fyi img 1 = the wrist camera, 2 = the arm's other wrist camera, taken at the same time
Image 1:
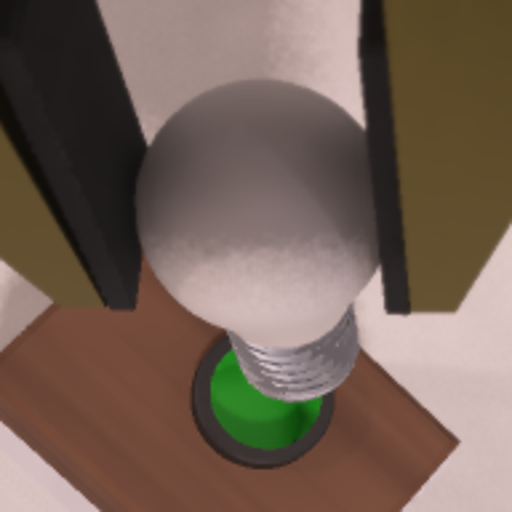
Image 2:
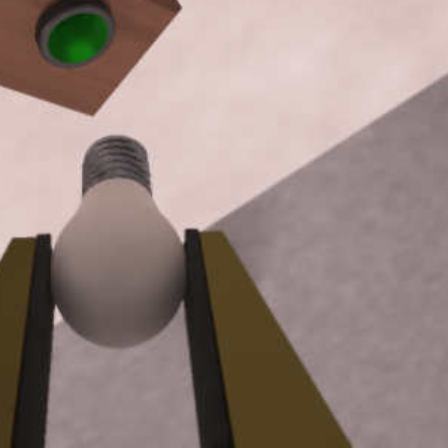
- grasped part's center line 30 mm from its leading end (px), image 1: (256, 172)
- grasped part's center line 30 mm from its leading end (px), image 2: (119, 298)
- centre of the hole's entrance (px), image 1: (266, 394)
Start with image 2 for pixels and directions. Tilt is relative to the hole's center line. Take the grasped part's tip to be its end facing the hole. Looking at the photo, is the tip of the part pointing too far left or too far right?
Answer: It's pointing too far right.
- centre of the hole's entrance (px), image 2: (78, 38)
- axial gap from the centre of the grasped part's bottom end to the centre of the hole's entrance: 30.9 mm
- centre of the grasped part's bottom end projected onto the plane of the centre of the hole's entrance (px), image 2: (67, 49)
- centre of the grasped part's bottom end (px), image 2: (116, 161)
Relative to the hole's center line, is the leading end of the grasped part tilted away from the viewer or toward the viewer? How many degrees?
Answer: away, 17 degrees
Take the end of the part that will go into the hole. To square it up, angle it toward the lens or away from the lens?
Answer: Toward the lens
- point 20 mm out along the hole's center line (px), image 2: (109, 105)
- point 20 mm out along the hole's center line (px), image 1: (301, 354)
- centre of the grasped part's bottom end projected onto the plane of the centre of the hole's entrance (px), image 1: (243, 410)
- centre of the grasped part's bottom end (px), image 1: (298, 347)
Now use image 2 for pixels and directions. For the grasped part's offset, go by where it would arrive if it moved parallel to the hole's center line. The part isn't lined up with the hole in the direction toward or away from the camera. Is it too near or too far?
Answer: Too far
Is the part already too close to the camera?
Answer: No
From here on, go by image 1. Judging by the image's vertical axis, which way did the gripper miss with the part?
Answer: Down
